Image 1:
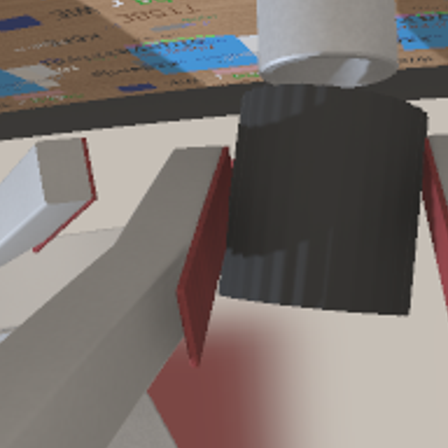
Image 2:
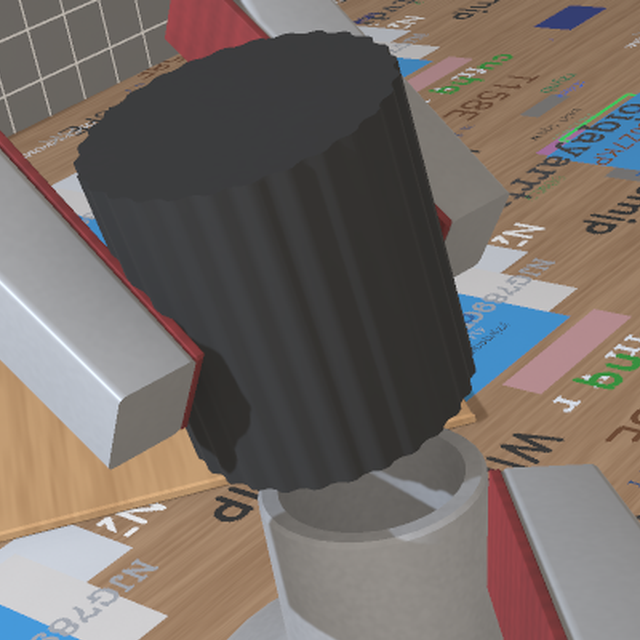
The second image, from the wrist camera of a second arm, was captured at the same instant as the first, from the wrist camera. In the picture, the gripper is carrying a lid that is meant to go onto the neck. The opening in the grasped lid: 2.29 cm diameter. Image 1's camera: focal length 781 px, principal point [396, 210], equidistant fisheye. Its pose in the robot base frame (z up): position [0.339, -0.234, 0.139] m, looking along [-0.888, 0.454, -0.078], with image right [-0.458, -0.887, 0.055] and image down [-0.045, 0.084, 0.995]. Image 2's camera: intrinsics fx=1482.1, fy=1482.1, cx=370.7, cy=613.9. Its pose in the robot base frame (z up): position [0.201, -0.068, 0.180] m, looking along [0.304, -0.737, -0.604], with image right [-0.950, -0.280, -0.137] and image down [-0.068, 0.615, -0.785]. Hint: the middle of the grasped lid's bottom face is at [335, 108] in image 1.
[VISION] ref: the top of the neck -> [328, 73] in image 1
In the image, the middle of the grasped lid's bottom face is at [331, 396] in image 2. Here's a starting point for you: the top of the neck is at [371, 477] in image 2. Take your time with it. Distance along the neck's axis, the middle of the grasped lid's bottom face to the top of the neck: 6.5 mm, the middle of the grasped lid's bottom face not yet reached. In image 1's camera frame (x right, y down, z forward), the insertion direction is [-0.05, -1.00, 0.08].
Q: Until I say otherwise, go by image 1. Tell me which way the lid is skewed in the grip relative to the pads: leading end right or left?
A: Right
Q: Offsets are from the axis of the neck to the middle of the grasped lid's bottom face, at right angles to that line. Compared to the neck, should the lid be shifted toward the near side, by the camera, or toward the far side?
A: Toward the far side, 5 mm.
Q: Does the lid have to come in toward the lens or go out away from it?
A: out
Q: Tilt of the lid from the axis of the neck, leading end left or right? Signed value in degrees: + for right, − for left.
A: +9
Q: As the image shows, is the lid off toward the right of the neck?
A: Yes
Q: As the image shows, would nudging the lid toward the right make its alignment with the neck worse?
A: Yes
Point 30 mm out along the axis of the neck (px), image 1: [337, 276]
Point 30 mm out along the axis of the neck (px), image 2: [318, 155]
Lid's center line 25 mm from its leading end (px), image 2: [245, 142]
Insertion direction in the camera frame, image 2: [0.14, 0.79, 0.60]
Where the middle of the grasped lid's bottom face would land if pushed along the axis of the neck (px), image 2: [342, 457]
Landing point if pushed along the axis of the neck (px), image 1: [333, 64]
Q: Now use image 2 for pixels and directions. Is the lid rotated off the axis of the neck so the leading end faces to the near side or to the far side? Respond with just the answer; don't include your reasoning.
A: Far side
